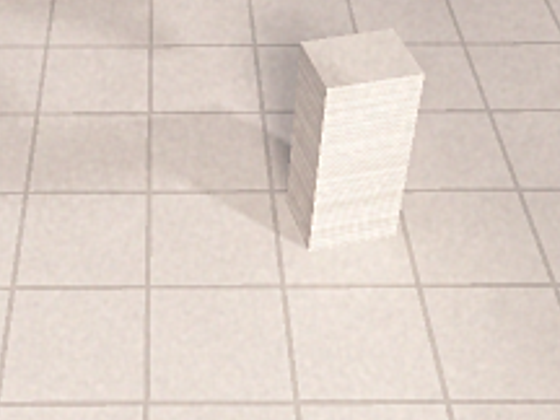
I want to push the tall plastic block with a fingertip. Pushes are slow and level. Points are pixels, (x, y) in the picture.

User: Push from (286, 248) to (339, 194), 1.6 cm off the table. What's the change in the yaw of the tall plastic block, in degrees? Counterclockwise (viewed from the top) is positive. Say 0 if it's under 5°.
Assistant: 0
